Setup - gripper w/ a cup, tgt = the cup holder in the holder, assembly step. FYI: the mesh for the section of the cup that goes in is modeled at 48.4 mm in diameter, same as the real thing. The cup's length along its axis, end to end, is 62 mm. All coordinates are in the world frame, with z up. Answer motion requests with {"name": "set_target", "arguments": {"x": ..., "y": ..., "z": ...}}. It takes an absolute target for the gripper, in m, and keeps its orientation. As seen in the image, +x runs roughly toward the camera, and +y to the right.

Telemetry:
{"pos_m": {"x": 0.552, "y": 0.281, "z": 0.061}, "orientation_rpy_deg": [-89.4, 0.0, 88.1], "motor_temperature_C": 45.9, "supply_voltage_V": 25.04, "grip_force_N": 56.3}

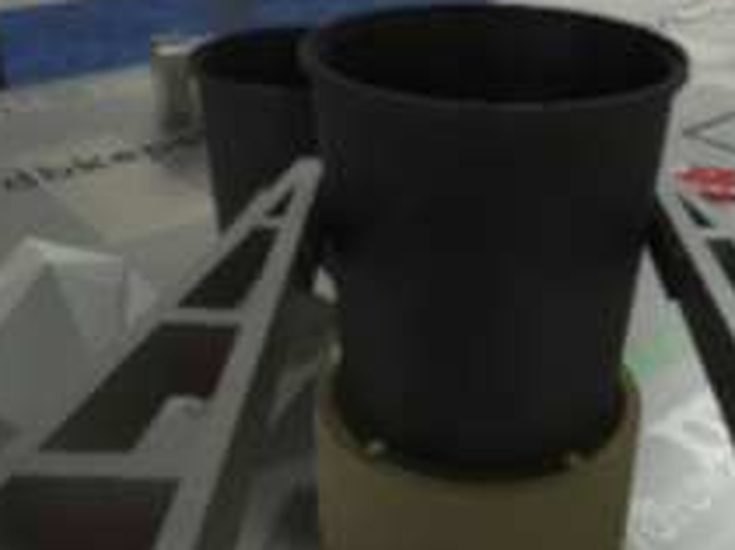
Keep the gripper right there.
{"name": "set_target", "arguments": {"x": 0.552, "y": 0.281, "z": 0.061}}
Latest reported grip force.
56.3 N
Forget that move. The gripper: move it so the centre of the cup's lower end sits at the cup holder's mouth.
{"name": "set_target", "arguments": {"x": 0.552, "y": 0.281, "z": 0.061}}
